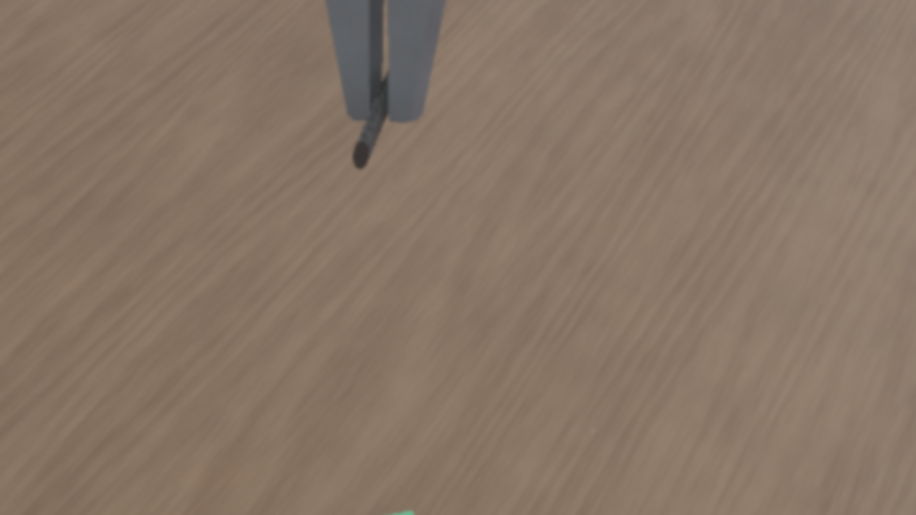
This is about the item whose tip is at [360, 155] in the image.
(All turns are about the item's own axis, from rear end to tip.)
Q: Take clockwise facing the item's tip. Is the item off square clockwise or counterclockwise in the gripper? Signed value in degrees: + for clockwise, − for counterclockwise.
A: 18.3
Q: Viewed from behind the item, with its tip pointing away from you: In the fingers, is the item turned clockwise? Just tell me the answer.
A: No
